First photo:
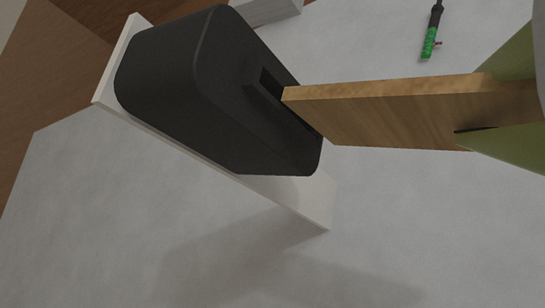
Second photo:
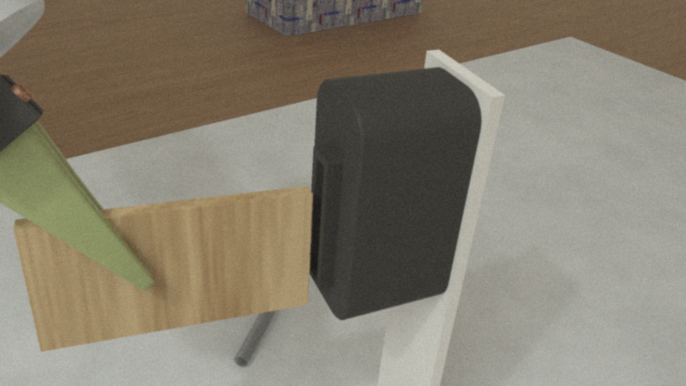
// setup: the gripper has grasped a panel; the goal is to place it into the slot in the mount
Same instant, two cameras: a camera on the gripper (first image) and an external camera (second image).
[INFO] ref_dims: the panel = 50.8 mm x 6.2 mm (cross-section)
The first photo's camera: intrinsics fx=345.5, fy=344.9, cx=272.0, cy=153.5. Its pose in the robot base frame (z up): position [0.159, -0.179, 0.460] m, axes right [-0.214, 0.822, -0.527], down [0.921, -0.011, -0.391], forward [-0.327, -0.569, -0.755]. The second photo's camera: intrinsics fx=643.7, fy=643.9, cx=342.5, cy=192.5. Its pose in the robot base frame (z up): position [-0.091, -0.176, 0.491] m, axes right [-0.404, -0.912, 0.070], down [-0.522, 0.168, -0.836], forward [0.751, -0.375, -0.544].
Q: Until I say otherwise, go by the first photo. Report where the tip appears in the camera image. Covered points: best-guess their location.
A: [311, 119]
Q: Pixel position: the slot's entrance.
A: [294, 107]
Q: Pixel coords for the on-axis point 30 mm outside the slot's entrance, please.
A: [360, 100]
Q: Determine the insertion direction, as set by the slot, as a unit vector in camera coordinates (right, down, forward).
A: [-0.82, 0.01, 0.57]
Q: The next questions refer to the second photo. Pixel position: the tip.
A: [308, 247]
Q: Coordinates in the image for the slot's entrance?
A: [316, 221]
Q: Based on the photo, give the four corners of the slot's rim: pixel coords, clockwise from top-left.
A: [316, 157], [323, 166], [316, 279], [310, 268]
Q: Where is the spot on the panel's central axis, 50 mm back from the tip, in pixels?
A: [174, 267]
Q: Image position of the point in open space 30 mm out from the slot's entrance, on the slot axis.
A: [238, 236]
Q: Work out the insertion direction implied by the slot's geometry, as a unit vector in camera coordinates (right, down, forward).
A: [0.91, -0.17, 0.37]
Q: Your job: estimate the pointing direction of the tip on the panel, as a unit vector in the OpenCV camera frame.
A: [0.94, -0.11, 0.32]
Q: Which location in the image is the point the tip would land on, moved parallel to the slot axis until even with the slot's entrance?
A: [315, 246]
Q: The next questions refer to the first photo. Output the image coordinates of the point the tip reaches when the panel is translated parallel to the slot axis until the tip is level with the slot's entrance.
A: [306, 119]
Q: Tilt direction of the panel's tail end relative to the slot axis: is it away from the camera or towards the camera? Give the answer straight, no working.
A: towards
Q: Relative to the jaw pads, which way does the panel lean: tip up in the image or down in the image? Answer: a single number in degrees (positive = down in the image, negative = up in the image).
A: -3
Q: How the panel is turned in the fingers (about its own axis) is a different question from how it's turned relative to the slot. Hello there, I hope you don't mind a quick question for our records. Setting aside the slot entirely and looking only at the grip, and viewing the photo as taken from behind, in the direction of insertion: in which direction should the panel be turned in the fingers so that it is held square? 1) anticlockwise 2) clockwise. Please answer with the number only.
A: 1
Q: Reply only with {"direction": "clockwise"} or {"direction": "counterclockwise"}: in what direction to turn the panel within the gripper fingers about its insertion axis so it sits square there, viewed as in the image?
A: {"direction": "counterclockwise"}
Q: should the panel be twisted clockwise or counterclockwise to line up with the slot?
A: clockwise
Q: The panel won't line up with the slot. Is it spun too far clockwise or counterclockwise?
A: It's spun 4° too far counterclockwise.
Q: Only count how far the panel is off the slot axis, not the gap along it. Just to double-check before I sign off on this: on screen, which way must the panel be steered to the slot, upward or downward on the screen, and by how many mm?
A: Upward, 6.0 mm
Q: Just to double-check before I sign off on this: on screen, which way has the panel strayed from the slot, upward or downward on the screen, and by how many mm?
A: Downward, 6.0 mm
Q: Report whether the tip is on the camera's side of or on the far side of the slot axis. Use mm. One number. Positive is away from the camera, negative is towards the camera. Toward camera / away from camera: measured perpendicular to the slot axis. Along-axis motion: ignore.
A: 10.1
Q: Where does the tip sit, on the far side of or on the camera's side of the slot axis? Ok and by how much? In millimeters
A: far side, 10.1 mm
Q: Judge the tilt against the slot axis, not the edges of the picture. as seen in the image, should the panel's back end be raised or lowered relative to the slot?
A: it should be raised.
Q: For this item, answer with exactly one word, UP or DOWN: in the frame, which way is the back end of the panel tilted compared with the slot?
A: DOWN
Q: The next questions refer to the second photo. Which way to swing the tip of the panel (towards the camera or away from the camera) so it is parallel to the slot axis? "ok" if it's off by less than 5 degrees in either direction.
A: ok
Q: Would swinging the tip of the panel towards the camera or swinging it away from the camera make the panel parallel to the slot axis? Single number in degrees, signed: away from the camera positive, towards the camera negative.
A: 3
